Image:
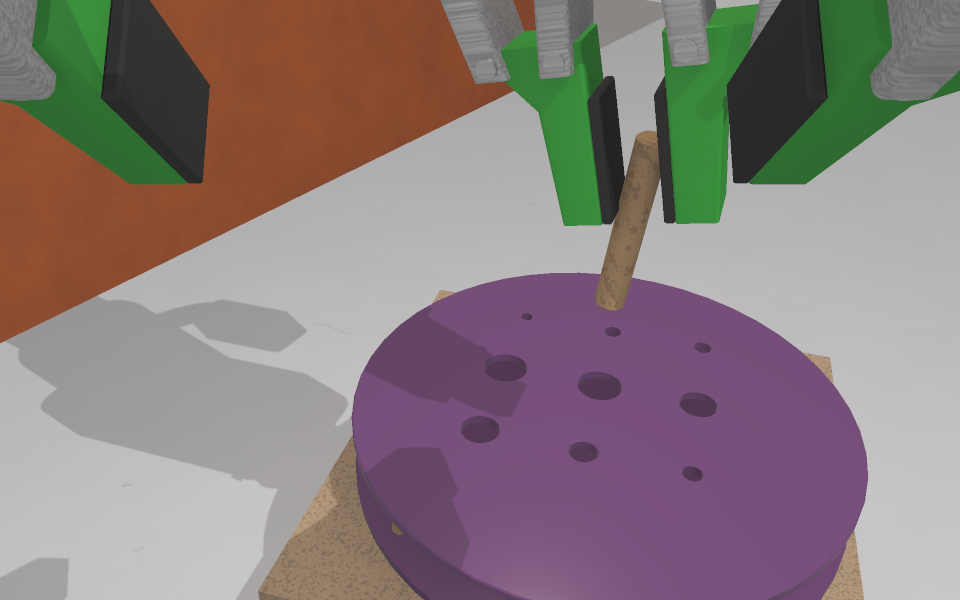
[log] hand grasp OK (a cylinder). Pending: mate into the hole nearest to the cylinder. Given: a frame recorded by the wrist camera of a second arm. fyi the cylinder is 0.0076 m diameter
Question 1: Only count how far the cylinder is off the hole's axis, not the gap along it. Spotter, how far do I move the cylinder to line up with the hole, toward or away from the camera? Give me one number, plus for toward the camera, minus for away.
-4 mm
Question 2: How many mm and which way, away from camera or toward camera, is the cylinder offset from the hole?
4 mm toward the camera.
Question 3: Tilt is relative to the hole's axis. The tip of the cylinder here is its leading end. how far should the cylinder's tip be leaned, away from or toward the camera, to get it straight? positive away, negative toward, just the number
-3°
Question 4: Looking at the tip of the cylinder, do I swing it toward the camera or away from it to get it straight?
Toward
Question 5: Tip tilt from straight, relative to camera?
3° away from the camera.
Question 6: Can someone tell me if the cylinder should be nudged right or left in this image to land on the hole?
It should be nudged left.
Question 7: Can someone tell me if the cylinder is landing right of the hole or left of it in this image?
It's landing right of it.
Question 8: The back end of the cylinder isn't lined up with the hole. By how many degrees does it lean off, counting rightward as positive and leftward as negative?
+6°
